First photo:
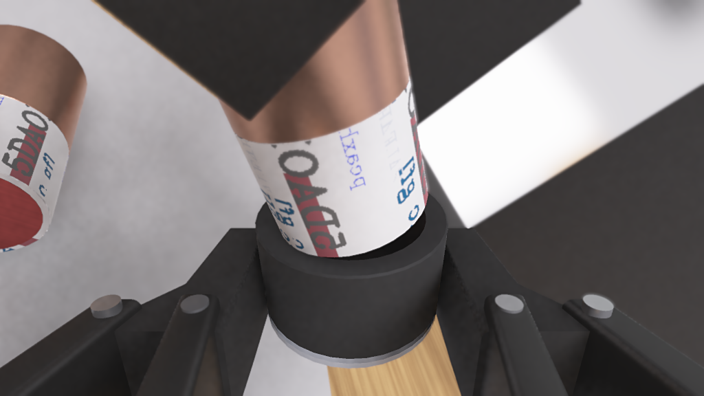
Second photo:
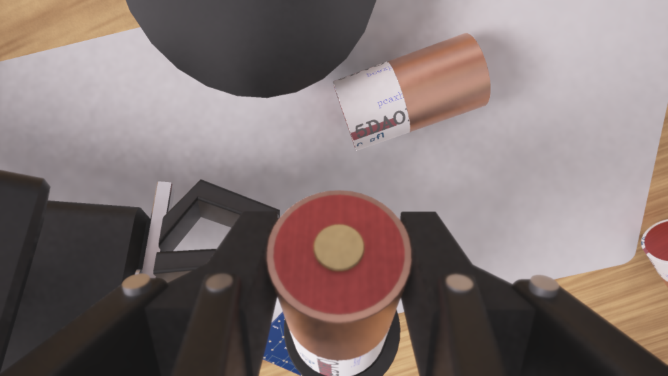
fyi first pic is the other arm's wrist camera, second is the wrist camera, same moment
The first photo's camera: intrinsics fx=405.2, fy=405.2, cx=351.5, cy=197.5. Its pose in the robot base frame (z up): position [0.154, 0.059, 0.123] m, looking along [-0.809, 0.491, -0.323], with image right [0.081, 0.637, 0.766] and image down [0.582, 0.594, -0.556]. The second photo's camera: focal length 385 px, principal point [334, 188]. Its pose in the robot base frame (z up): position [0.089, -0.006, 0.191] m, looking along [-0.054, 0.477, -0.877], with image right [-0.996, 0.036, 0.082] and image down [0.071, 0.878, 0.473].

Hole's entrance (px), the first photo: [351, 213]
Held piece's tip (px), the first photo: [351, 202]
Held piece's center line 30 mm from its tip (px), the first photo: [310, 70]
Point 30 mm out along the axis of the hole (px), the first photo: [350, 80]
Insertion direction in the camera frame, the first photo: [0.01, 0.86, 0.51]
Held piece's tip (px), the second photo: [338, 326]
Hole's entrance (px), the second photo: [343, 326]
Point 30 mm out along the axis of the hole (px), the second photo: [357, 322]
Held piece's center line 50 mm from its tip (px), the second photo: [338, 268]
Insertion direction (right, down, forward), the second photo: [-0.11, 0.38, 0.92]
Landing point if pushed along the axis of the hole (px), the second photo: [337, 327]
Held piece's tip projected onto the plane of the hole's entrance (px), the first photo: [351, 218]
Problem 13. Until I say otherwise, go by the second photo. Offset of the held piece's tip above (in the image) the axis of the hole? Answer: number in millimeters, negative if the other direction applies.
-0.1
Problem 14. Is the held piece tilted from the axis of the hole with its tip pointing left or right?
Right
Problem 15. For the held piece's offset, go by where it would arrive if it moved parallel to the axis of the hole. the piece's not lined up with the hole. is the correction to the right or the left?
to the right
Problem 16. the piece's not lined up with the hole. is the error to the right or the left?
to the left
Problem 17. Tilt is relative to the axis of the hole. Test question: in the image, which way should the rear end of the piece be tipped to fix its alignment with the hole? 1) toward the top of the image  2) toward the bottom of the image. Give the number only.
2
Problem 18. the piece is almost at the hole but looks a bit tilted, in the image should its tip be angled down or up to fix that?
its tip should be angled up.
